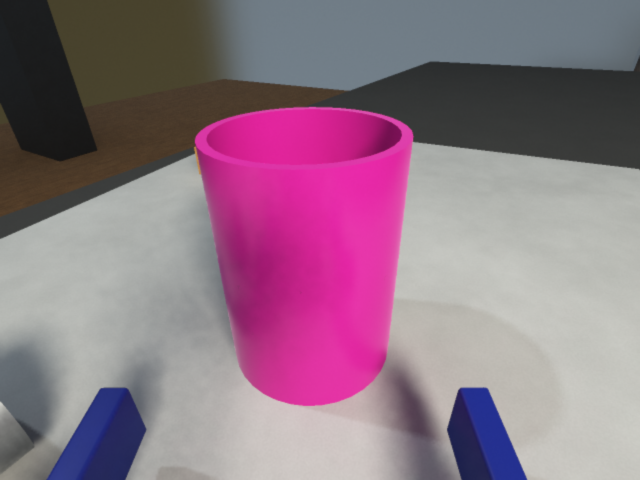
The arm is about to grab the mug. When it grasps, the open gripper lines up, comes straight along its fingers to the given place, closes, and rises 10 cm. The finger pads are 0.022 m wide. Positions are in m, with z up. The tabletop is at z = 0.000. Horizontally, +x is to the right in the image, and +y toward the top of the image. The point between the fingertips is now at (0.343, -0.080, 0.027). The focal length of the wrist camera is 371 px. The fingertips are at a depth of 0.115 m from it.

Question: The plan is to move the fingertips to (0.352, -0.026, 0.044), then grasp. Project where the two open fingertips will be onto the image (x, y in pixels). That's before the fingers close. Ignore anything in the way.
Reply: (205, 264) and (441, 262)

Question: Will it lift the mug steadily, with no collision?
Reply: Yes.

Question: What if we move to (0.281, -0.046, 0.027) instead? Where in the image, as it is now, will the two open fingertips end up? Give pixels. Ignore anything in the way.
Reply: (17, 331) and (265, 330)

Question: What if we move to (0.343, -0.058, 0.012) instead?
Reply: (173, 381) and (427, 381)

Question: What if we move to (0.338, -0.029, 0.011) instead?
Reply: (185, 327) and (400, 327)
